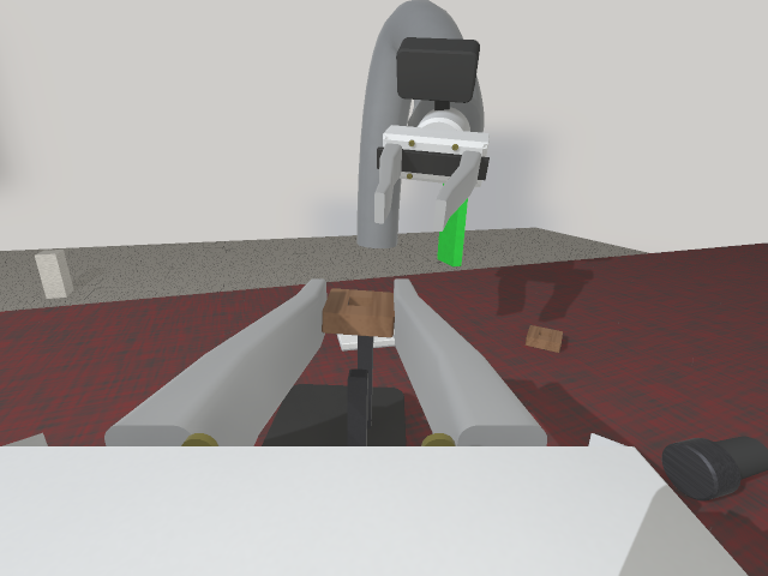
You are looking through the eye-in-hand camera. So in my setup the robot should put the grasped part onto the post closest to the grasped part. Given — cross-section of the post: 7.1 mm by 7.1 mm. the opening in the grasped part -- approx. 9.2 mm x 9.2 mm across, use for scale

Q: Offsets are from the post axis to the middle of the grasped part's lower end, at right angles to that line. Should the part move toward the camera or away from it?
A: toward
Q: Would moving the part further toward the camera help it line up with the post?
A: Yes
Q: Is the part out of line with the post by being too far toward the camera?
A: No
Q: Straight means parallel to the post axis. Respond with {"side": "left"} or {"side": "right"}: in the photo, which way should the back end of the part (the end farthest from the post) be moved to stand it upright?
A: {"side": "left"}
